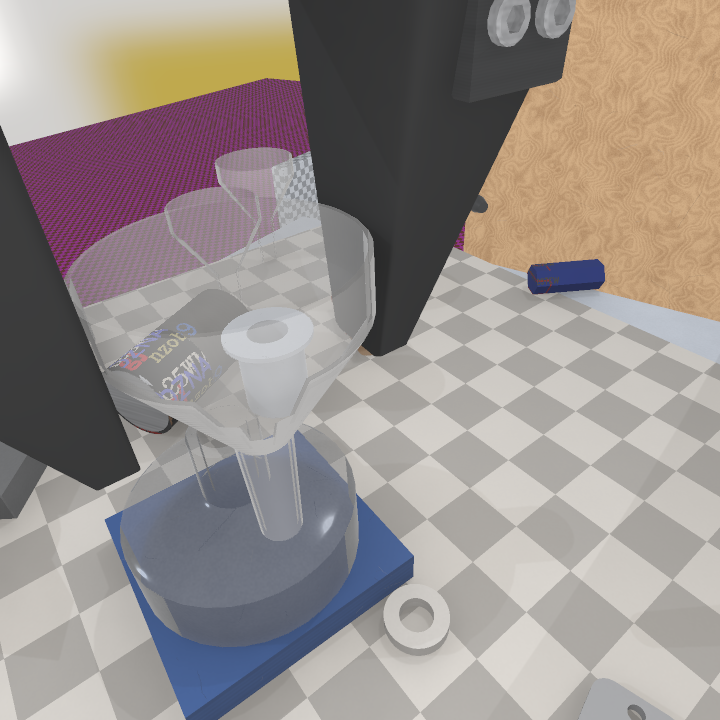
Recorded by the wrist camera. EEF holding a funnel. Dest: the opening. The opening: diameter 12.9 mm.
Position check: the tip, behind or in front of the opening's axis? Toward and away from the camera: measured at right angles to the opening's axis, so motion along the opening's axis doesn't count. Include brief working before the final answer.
Tip at (281,522), opening at (222,429)
Gap along the axis ≈ 0.1 mm
Pushed straight in, it lands at (281,523)
Its miss has a component of 105.7 px toward the viewer
Scale that way ≈ 3.19 px/mm
Offset = 105.7 / 3.19 = 33.1 mm
Answer: in front
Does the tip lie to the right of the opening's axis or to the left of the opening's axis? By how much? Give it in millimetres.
7.8 mm right
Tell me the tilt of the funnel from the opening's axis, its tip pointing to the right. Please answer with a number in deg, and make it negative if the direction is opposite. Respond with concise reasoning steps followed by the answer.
Tip at (281,522)
50 mm back along its center line: (238,322)
If it were straight, that would be at (238,322)
The difference has a component of 0.0 px to the right
At about 6.6 px/mm, that's 0.0 / 6.6 = 0.0 mm
Its top leans asin(0.0 / 50) = 0° that way
Answer: 0
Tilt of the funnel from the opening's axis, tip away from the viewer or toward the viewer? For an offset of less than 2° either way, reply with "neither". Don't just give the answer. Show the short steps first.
If it were straight, the funnel would be seen about 38° from end-on
It's seen about 38° from end-on
Its top leans 38 - 38 = 0°
Answer: neither
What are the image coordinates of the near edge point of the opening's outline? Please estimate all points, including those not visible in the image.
(225,446)
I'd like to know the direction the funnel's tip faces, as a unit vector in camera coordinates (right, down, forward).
[0.05, 0.80, 0.59]
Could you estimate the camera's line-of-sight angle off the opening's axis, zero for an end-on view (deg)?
48
